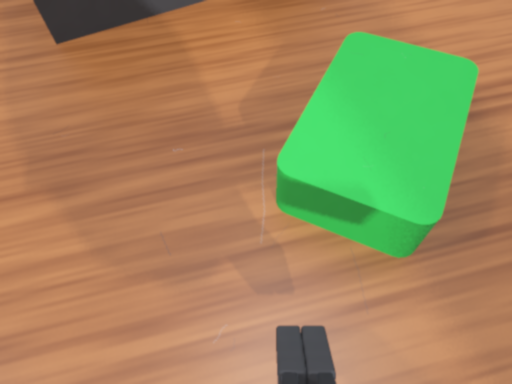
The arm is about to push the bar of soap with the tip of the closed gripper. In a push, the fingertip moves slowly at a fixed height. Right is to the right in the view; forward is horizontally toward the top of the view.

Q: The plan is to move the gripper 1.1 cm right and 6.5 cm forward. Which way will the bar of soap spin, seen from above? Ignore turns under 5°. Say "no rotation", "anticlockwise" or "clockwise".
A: clockwise

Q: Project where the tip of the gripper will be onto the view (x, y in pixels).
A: [317, 163]
